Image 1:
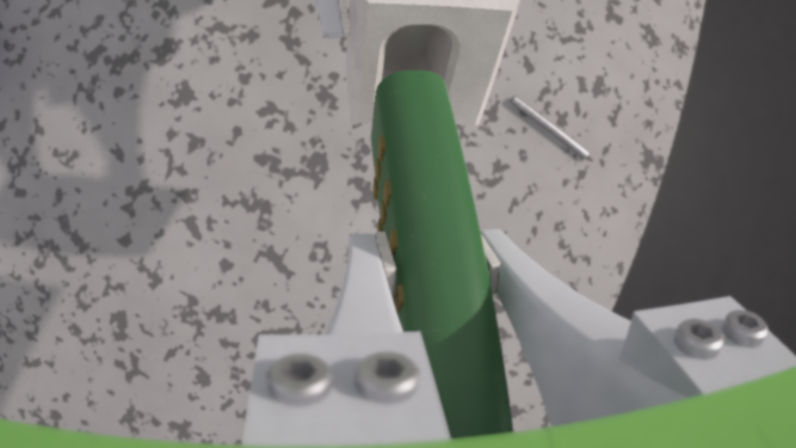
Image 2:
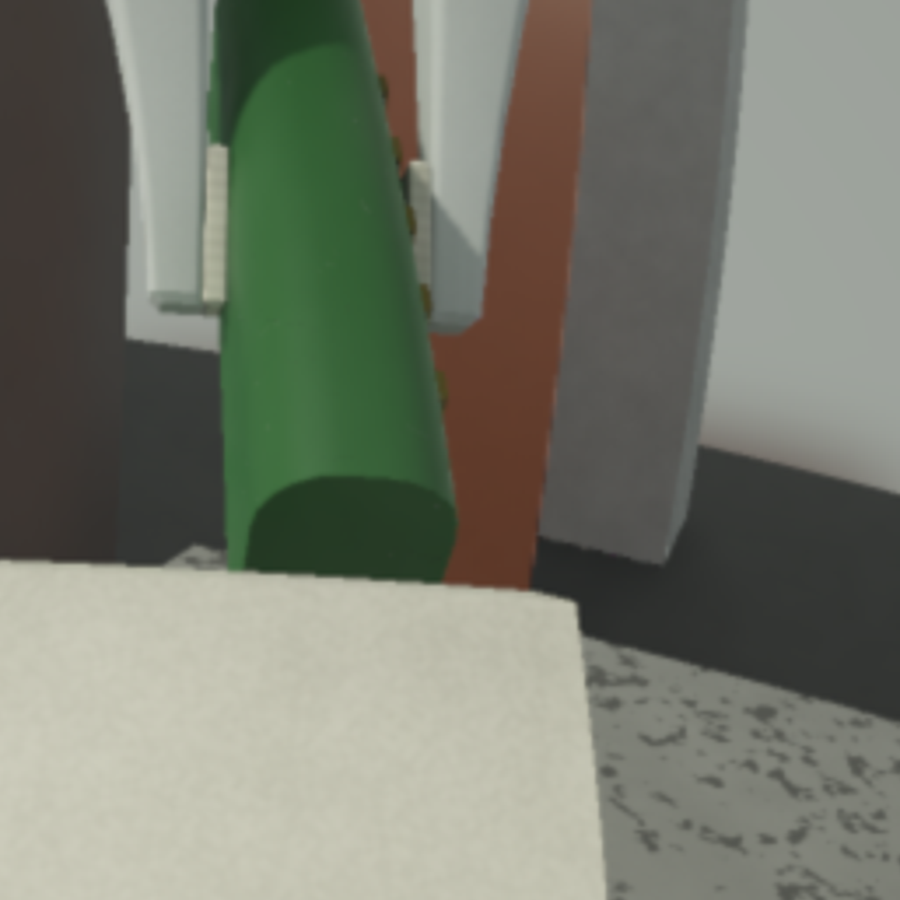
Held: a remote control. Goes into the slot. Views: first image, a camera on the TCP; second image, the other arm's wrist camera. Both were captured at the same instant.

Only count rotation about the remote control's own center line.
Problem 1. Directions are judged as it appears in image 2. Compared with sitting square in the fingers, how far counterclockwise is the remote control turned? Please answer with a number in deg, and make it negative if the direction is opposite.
0.0
